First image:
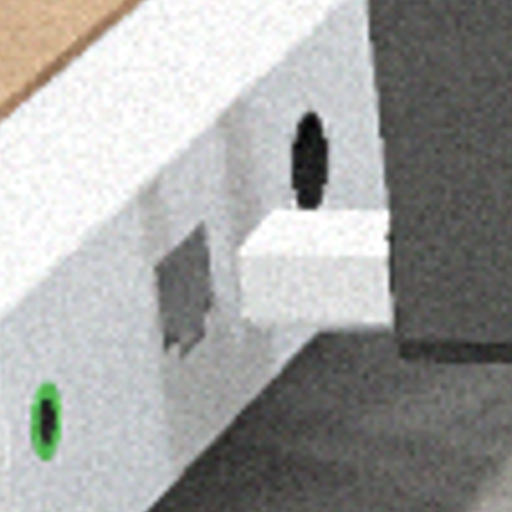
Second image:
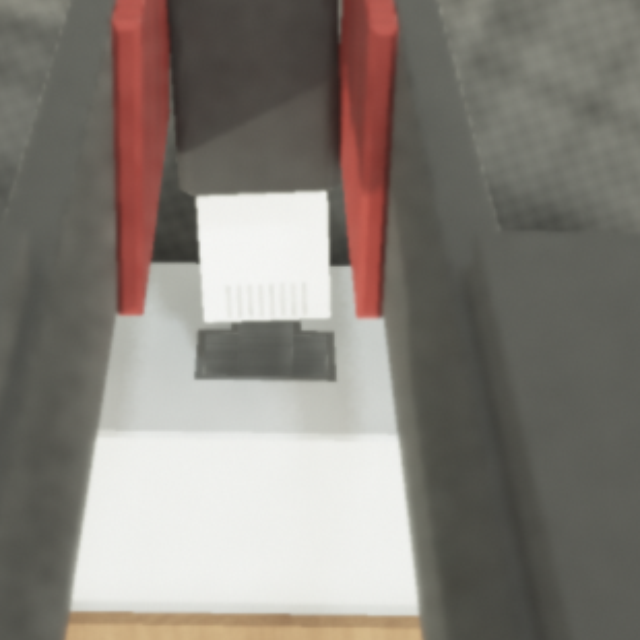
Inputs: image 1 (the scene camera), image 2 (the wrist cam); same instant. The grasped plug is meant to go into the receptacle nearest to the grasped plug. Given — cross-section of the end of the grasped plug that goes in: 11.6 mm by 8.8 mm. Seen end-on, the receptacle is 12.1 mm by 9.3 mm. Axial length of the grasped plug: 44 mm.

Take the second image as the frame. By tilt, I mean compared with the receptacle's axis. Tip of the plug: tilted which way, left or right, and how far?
3.3° to the right
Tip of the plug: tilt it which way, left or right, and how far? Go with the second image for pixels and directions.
3.3° to the left
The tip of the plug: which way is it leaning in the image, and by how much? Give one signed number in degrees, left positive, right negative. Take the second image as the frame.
-3.3°
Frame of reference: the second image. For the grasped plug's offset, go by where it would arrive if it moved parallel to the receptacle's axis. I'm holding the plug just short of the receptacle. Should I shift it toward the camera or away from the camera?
I should shift it away from the camera.
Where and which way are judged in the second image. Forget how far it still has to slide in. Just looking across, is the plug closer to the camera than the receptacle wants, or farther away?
closer
